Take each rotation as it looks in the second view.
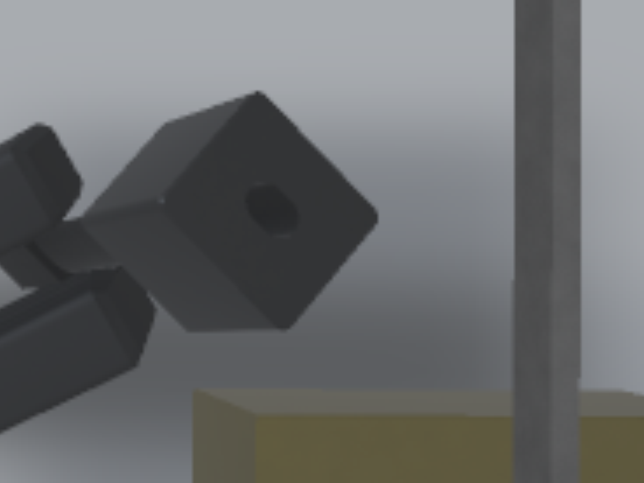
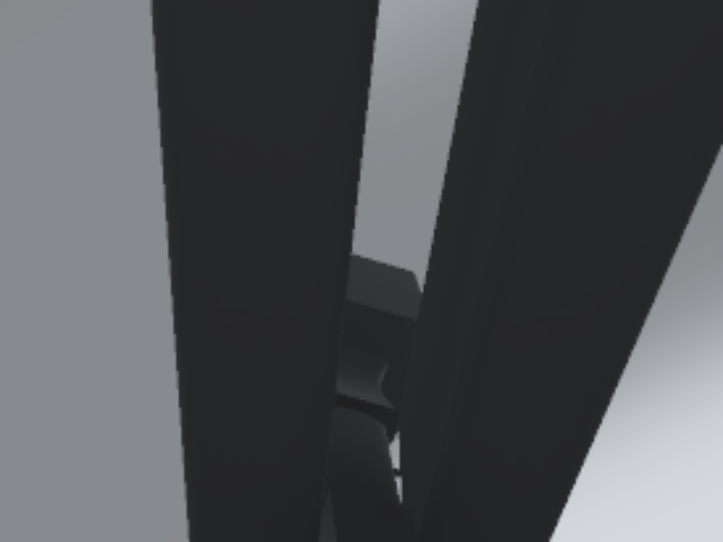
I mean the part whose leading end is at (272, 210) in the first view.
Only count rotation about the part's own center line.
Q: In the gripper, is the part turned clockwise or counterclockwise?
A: Clockwise
